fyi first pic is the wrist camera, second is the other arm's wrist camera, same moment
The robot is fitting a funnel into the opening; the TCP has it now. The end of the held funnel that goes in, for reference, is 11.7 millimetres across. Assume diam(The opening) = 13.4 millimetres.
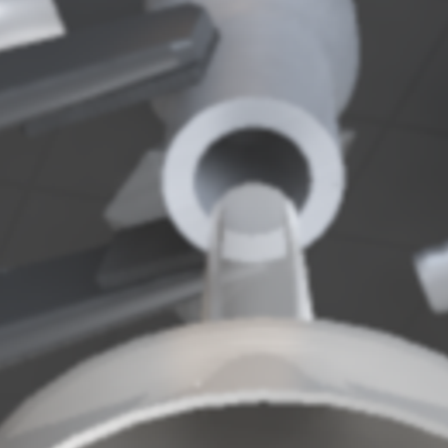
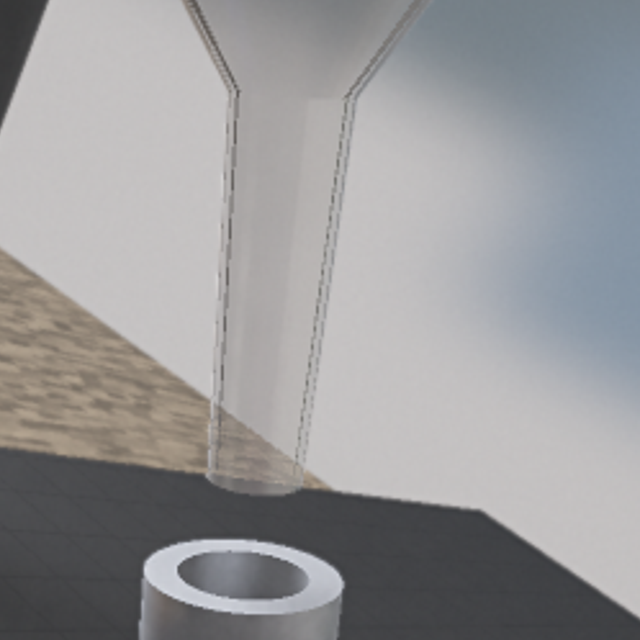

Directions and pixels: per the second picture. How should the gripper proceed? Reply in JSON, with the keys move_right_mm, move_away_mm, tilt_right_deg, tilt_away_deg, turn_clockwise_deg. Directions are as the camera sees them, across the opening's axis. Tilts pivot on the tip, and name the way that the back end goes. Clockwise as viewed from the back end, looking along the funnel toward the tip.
{"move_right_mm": -0.4, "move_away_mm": 0.1, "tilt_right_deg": -1, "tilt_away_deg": 0, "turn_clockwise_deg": 0}

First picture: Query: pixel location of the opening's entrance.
(252, 181)

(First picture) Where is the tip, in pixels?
(253, 223)

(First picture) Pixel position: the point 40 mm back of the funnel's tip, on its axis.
(259, 420)

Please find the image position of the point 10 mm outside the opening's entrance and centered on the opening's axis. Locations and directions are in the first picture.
(253, 219)

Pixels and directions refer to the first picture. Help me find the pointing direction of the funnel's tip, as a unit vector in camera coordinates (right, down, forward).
[0.07, -0.51, 0.86]

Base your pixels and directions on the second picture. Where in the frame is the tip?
(254, 479)

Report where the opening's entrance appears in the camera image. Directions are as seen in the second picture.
(242, 574)

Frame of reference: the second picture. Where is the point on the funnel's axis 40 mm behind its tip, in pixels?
(295, 55)

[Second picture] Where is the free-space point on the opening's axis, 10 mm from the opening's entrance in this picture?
(250, 480)

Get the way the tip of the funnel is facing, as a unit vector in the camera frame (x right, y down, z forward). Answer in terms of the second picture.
[-0.05, 0.94, 0.34]

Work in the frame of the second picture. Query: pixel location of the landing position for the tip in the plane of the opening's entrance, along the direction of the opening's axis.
(246, 575)

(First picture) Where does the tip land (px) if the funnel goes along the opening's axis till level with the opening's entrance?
(252, 184)
